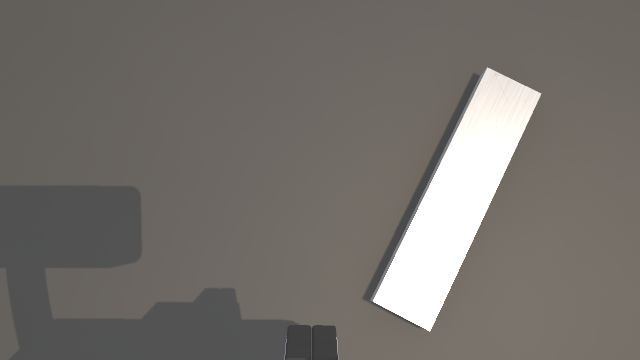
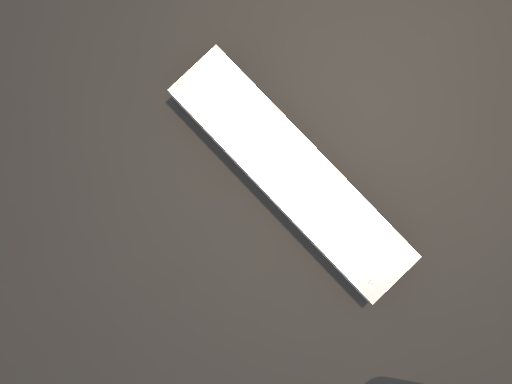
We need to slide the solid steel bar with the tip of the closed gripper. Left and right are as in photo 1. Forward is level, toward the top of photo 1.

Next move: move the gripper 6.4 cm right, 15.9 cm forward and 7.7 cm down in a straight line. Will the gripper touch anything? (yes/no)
no
